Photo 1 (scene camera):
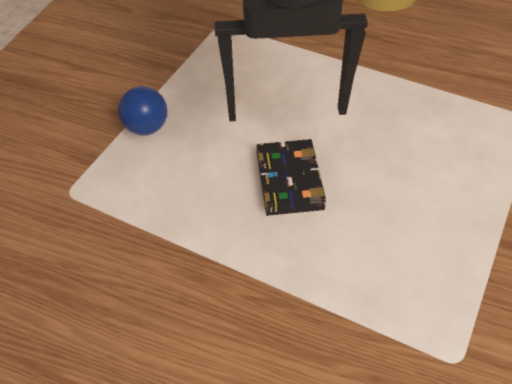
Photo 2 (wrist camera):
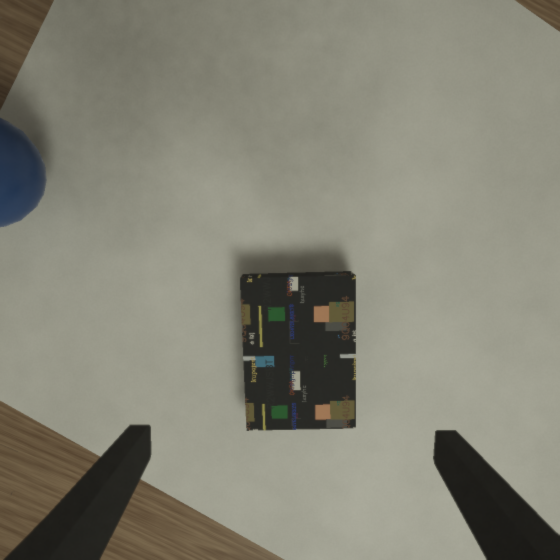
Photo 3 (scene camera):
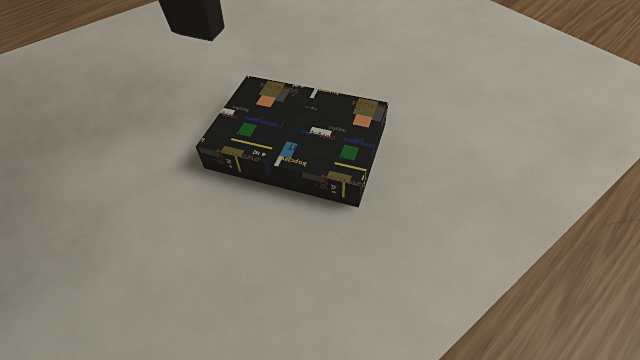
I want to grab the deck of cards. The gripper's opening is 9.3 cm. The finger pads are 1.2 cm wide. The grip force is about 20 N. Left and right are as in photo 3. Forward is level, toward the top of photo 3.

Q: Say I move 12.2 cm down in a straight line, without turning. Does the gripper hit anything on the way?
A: Yes
